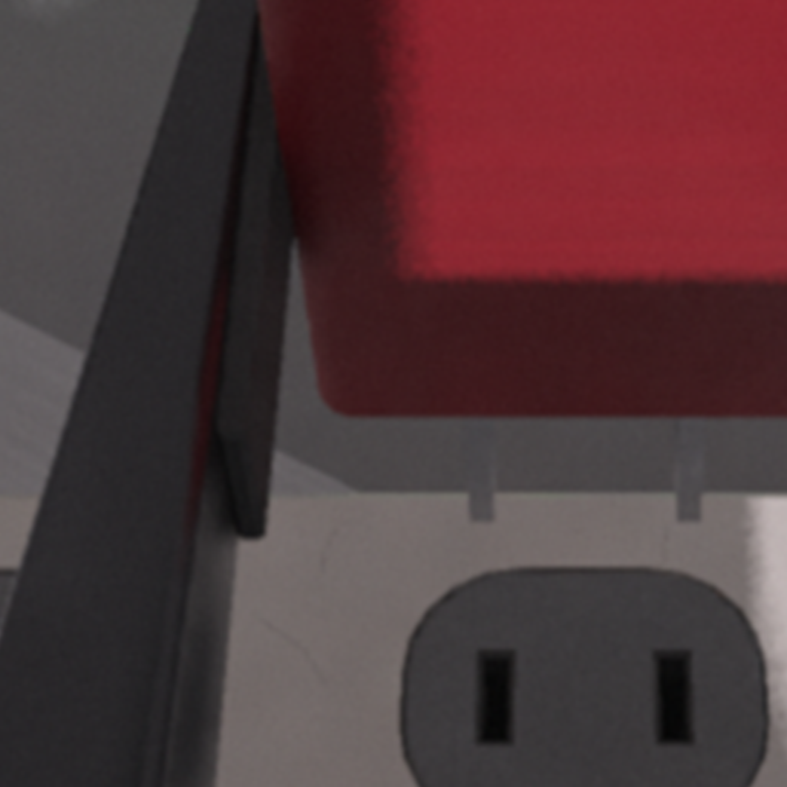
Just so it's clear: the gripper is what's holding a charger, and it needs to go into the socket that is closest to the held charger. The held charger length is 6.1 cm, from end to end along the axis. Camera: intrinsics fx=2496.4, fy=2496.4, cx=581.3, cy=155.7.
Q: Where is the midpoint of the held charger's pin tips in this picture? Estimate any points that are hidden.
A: [585, 481]

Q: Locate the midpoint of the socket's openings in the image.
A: [584, 696]

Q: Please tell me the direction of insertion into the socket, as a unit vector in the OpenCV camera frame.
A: [0.00, 0.64, 0.77]

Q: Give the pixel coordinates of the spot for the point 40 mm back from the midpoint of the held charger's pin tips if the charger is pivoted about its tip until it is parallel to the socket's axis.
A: [583, 52]

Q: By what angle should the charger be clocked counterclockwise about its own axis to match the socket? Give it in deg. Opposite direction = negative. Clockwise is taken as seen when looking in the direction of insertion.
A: 0

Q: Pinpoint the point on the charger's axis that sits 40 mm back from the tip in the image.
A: [581, 52]

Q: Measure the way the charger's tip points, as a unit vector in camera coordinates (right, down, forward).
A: [0.01, 0.64, 0.77]

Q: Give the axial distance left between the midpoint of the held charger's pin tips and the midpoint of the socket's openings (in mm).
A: 28 mm

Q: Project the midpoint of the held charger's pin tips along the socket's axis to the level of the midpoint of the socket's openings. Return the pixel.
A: [585, 696]
